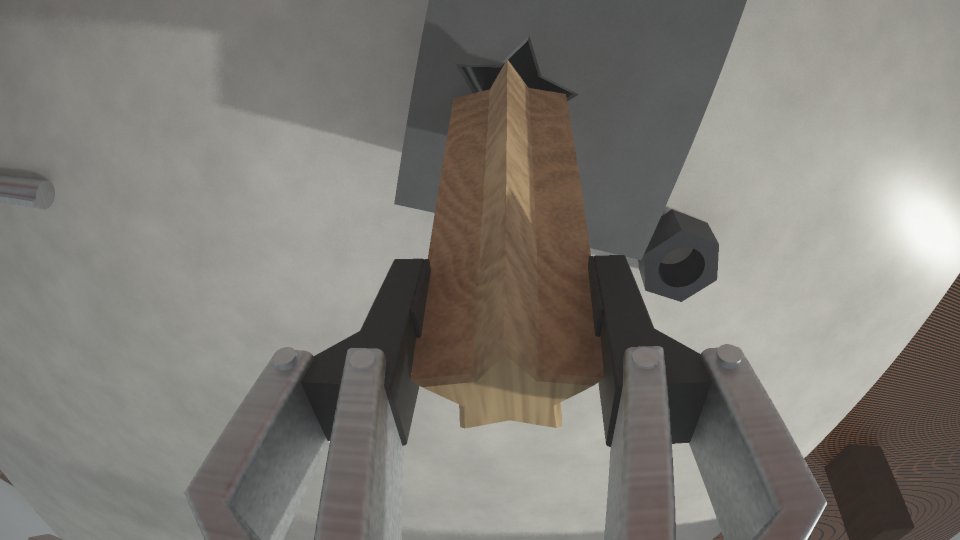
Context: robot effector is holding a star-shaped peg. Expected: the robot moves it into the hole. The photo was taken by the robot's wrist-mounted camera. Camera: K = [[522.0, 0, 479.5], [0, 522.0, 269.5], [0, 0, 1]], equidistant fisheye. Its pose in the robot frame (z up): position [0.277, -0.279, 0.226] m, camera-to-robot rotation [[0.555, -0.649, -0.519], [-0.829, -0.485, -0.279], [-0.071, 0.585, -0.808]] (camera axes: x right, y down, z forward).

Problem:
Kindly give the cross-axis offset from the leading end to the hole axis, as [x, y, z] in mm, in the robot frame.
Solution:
[2.4, 0.7, 0.0]

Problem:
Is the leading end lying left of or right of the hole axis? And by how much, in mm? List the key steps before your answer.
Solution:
Leading end at [510, 109], hole at [513, 97]
Gap along the axis ≈ 6.0 mm
Pushed straight in, it lands at [510, 103]
Its miss has a component of 2.1 px left
Scale that way ≈ 2.85 px/mm
Offset = 2.1 / 2.85 = 0.7 mm
Answer: left, 0.7 mm

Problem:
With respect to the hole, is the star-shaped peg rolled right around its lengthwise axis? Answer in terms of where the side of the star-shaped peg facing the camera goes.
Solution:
no

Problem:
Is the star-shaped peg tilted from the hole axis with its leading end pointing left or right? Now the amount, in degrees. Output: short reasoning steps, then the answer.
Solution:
Leading end at [510, 109]
50 mm back along its center line: [510, 205]
If it were straight, that would be at [506, 169]
The difference has a component of 5.6 px right
At about 3.81 px/mm, that's 5.6 / 3.81 = 1.5 mm
Its rear end leans asin(1.5 / 50) = 2° that way, so its leading end points left
Answer: left, 2 deg

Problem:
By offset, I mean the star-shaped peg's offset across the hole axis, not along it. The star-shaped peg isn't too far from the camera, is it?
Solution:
Yes, it is.

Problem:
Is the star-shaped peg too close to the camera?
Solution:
No.

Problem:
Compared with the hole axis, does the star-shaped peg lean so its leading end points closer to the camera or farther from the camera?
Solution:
closer

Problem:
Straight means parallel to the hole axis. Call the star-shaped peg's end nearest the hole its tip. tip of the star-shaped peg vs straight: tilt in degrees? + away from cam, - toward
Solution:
-13°

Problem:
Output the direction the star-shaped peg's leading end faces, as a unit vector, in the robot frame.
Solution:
[0.17, 0.14, -0.98]

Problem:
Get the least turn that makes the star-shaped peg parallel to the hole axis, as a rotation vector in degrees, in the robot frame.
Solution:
[-8, 10, 0]
